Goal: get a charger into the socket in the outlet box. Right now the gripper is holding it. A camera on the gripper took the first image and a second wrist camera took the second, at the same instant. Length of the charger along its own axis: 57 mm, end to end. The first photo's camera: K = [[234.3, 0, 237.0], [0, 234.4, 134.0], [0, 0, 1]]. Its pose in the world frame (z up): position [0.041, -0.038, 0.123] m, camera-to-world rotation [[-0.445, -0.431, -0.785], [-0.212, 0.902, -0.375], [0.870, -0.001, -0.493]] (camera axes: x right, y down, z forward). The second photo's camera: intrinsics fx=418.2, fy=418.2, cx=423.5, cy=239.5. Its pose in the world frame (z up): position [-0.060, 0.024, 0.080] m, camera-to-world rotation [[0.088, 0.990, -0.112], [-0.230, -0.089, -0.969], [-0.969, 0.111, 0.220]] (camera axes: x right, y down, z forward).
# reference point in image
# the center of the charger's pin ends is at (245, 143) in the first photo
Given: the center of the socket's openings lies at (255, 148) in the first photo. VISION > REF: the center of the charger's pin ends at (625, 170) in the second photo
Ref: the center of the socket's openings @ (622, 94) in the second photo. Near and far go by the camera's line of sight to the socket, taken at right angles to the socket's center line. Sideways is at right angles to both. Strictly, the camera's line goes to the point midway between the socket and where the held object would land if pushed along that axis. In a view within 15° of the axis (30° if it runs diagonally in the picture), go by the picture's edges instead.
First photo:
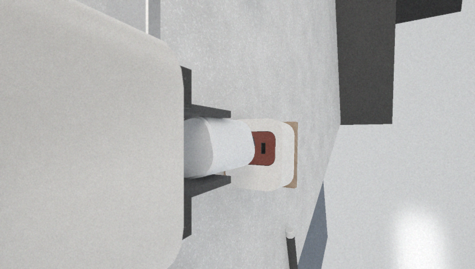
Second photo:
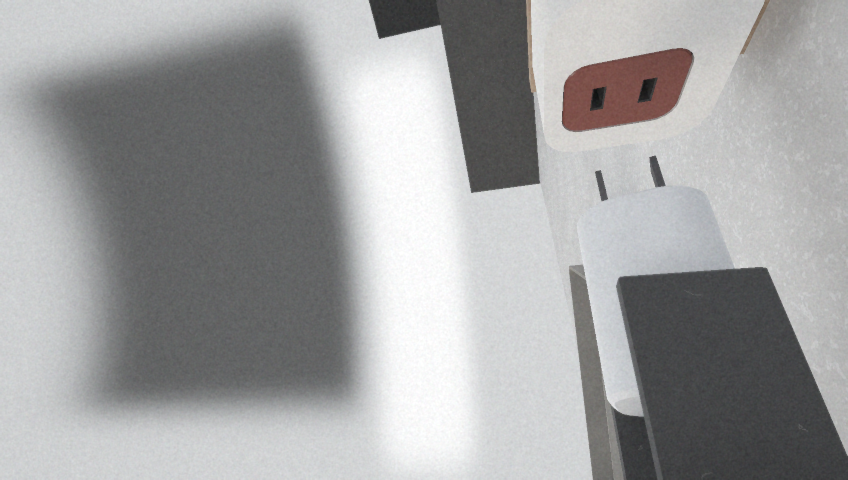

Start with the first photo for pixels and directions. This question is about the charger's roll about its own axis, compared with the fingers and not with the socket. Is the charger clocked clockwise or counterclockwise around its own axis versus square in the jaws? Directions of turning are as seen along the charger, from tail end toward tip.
Counterclockwise
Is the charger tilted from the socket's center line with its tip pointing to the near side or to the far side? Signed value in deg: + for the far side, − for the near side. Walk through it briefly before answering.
Tip at (245, 143)
50 mm back along its center line: (198, 147)
If it were straight, that would be at (197, 140)
The difference has a component of 1.7 px to the near side
At about 1.65 px/mm, that's 1.7 / 1.65 = 1.0 mm
Its tail end leans asin(1.0 / 50) = 1° that way, so its tip points to the far side
=> 1
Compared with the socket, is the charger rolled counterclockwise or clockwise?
Counterclockwise
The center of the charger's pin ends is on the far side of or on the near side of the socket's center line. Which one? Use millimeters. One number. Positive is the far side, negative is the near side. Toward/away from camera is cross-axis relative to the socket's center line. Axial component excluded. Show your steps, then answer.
The first photo: tip at (245, 143), socket at (255, 148)
The second photo: tip at (625, 170), socket at (622, 94)
Let g be the gap along the axis, d the offset away from the first photo's camera, and s the offset downward in the first photo
s ≈ -2.7 mm
In the first photo it looks 6.7 mm out along the axis: 0.42 g + 0.91 d + 0.02 s = 6.7
In the second photo it looks 18.2 mm out along the axis: 0.74 g + 0.23 d - 0.63 s = 18.2
Solving: g = 23.3 mm, d = -3.3 mm
=> -3.3
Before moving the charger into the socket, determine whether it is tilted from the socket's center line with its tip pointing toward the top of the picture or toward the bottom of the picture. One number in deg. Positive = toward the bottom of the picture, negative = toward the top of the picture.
-4
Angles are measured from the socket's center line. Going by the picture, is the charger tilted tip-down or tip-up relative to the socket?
tip-up
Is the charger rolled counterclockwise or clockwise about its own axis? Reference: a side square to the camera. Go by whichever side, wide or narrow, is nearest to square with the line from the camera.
Counterclockwise
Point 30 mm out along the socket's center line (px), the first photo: (235, 147)
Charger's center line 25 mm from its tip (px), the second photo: (648, 254)
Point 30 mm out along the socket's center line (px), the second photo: (649, 184)
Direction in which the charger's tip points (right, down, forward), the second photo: [0.04, -0.86, 0.51]
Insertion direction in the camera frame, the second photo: [0.00, -0.89, 0.47]
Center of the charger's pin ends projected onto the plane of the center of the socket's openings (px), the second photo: (607, 104)
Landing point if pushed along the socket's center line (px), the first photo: (259, 144)
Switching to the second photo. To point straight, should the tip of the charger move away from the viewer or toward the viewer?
toward
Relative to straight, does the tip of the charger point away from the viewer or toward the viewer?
away
